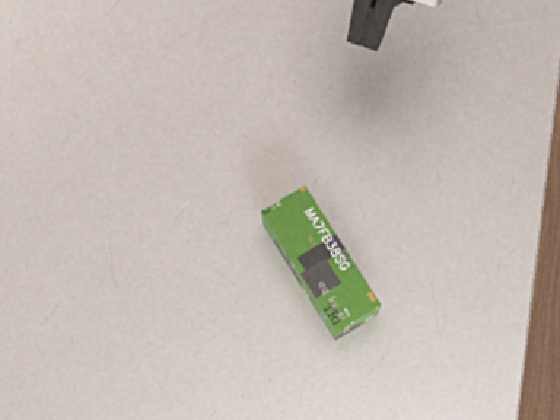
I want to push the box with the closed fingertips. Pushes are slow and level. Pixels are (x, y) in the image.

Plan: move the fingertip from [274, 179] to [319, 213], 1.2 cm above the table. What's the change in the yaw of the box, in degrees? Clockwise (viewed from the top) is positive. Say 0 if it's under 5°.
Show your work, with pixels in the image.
In the image, it goes mostly right.
The center of mass is at [320, 264].
The push's line passes above the center of mass.
Pushing right, above the center of mass, turns it clockwise.
Answer: 17
